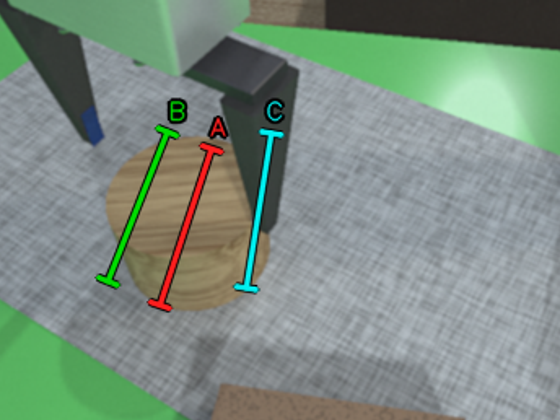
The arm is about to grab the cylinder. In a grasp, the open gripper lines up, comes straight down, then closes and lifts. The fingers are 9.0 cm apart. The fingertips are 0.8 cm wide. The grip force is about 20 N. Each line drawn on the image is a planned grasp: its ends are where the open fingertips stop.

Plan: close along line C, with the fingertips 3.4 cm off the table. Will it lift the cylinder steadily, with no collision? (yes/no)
no
